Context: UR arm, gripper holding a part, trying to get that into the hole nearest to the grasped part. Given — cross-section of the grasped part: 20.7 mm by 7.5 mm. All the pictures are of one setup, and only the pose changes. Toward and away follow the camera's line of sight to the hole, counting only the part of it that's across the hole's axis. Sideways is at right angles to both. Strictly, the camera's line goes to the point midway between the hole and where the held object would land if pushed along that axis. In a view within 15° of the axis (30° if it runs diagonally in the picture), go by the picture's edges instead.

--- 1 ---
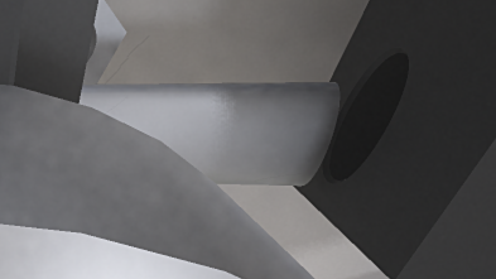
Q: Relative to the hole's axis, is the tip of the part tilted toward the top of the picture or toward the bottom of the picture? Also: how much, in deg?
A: 7° up

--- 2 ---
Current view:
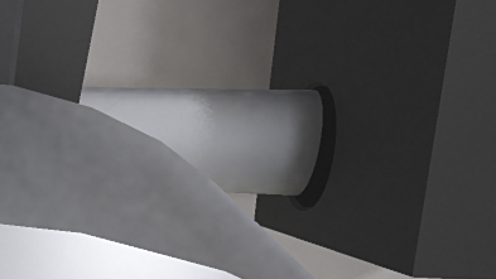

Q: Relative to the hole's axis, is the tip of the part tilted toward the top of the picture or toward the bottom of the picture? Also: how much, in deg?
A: 0°

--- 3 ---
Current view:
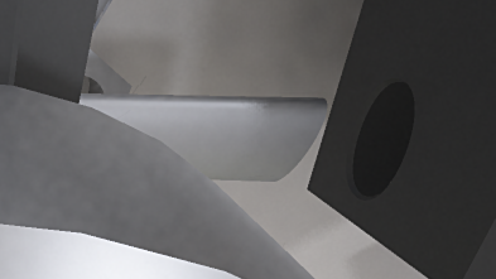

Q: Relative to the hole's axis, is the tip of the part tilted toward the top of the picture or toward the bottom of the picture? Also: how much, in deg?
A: 7° down

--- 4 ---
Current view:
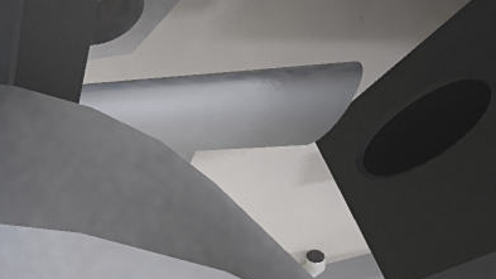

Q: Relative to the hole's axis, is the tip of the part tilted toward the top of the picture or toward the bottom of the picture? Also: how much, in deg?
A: 6° up

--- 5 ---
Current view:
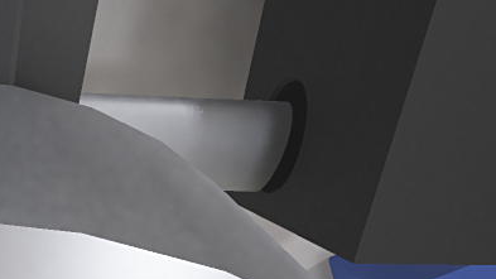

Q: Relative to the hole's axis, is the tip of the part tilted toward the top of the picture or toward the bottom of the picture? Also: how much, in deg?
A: 2° down

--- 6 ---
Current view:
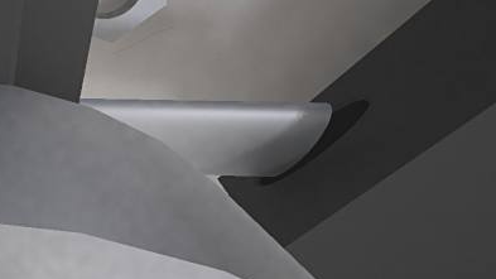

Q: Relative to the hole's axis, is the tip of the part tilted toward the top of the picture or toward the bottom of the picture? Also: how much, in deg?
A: 31° up

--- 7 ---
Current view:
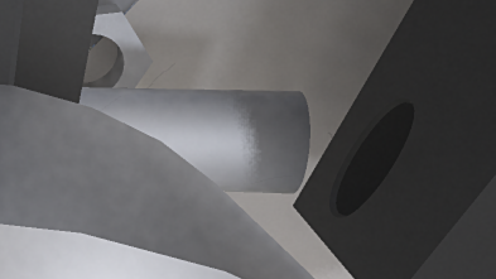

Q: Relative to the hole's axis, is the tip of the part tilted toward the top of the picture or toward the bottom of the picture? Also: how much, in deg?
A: 8° up

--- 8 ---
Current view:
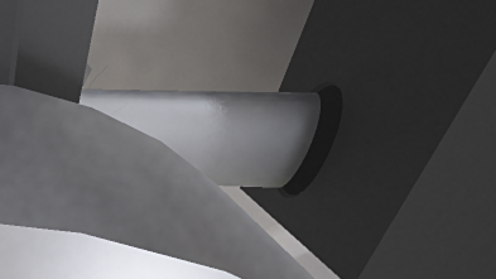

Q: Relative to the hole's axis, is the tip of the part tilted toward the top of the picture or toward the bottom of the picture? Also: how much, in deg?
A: 0°
